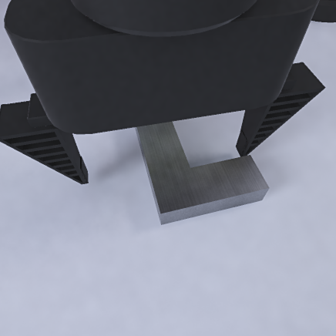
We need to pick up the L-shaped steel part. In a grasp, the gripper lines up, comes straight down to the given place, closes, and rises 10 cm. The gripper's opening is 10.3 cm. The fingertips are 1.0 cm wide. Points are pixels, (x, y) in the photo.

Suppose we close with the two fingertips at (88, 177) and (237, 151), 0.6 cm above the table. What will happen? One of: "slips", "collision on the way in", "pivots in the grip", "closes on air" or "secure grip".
secure grip
